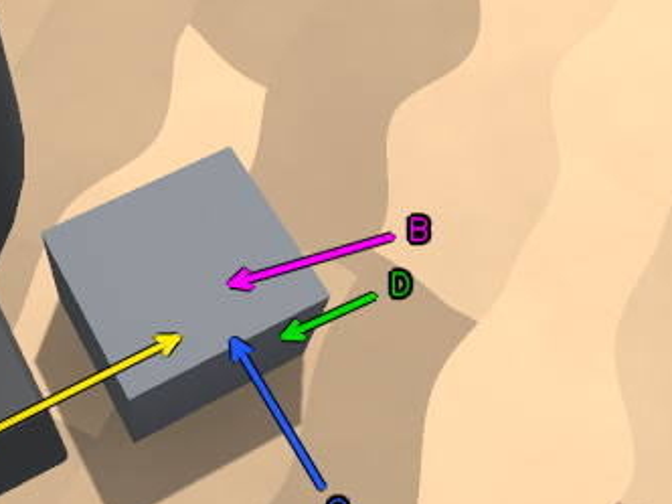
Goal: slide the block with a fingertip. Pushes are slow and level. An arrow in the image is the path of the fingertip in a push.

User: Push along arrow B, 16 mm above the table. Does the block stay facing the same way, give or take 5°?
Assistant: Yes
